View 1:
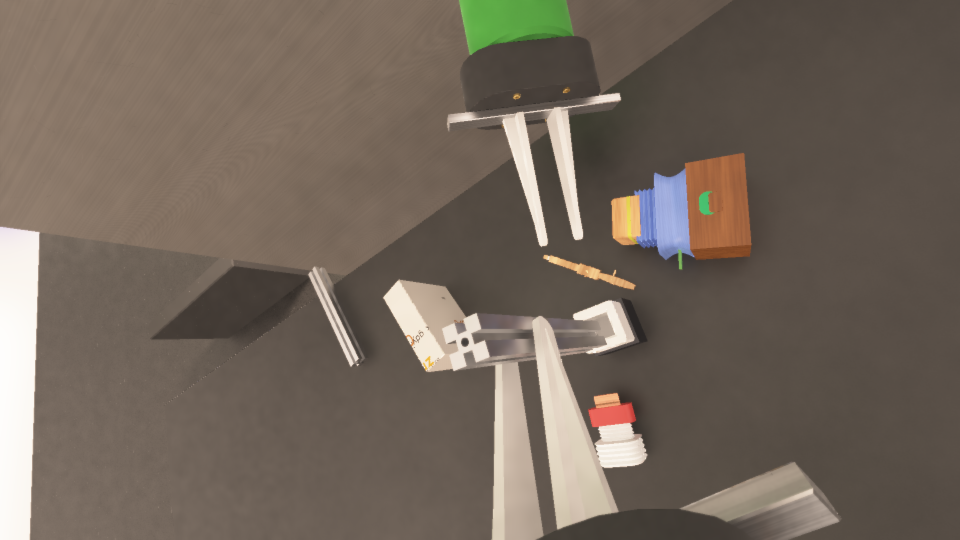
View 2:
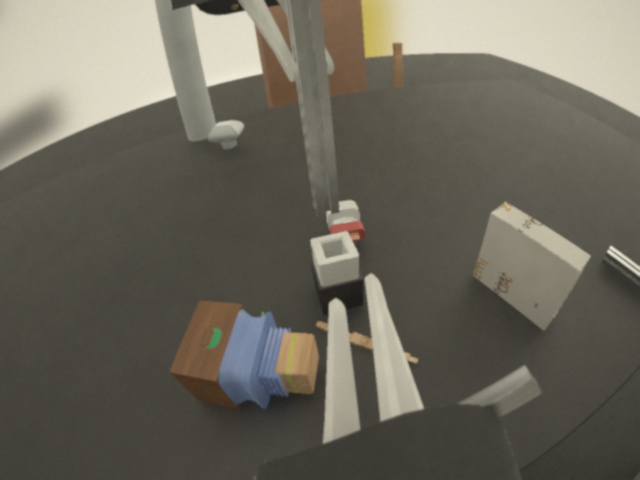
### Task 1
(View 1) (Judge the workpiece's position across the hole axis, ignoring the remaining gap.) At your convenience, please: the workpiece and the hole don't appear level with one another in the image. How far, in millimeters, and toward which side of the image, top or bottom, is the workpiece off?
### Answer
Toward the bottom, 6.3 mm
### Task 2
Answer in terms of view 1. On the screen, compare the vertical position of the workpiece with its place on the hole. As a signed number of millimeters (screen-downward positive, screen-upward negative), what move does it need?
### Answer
-6.3 mm
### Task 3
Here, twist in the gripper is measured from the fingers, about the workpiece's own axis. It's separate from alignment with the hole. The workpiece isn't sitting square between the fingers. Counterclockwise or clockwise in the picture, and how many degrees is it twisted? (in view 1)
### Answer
Clockwise, 12.2°
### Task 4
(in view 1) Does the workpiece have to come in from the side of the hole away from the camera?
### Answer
No
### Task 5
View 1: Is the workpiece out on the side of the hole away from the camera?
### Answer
No
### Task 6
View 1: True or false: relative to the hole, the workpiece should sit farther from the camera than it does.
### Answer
True
